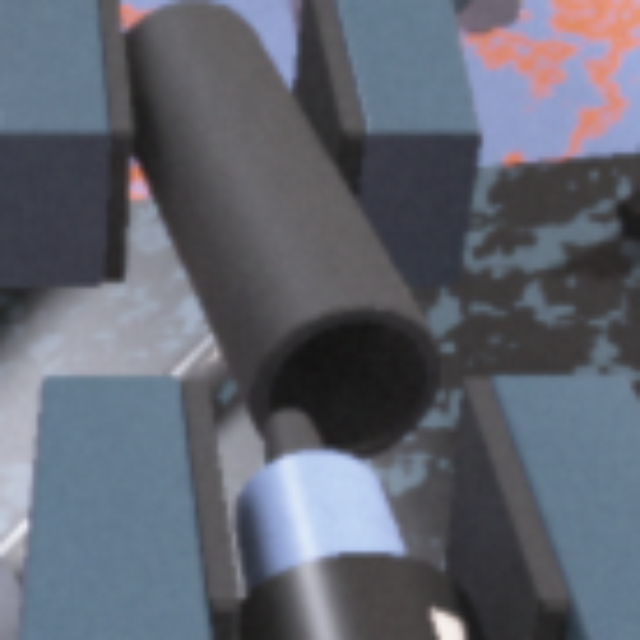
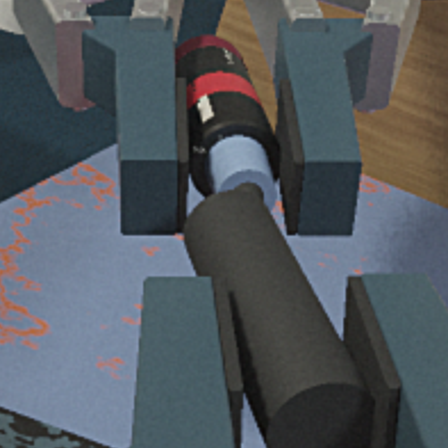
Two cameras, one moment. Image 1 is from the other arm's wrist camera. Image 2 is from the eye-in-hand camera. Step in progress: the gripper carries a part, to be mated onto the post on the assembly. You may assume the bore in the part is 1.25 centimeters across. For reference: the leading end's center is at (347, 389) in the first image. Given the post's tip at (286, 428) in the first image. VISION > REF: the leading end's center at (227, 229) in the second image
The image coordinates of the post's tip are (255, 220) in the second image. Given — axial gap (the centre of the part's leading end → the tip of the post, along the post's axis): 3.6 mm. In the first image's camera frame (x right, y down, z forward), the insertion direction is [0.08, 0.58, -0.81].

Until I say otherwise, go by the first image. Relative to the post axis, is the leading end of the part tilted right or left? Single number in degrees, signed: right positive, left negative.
6.8
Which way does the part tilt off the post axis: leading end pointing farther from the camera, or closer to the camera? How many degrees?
0.9 degrees closer
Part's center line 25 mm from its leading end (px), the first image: (258, 215)
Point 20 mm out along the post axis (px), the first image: (244, 268)
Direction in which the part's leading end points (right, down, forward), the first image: [0.19, 0.53, -0.83]
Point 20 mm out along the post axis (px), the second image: (275, 281)
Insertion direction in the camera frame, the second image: [-0.08, -0.44, 0.89]
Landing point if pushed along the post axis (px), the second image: (224, 219)
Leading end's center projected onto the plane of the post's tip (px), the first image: (357, 420)
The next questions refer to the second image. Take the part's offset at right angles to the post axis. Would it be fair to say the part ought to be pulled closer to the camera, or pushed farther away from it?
pushed
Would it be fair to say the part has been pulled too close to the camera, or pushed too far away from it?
pulled
